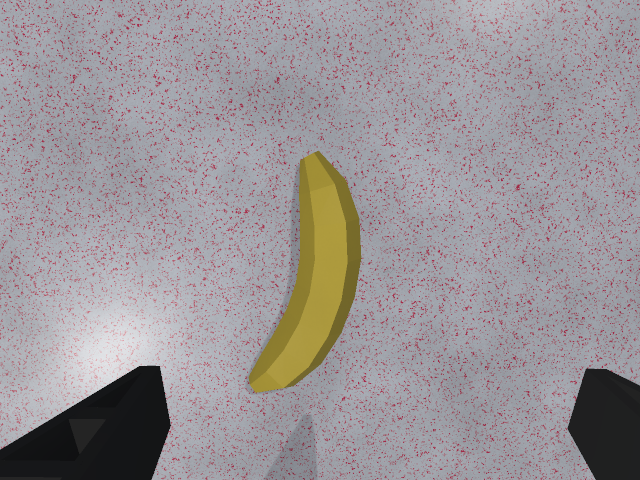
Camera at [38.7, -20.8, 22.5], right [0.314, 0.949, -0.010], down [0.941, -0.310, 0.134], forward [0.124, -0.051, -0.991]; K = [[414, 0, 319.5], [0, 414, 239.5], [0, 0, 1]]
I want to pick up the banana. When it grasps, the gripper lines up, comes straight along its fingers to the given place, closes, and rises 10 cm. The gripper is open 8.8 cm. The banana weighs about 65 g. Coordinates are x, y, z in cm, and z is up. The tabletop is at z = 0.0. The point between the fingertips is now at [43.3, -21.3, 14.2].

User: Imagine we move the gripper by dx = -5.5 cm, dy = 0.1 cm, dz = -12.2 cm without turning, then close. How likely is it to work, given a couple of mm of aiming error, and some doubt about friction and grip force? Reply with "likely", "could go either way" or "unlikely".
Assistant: could go either way

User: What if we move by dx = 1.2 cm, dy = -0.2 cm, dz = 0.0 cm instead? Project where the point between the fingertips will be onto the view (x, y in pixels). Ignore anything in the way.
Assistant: [377, 451]

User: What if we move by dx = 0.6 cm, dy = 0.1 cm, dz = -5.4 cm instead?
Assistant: [361, 332]

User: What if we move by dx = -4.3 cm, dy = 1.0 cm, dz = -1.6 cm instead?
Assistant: [347, 189]
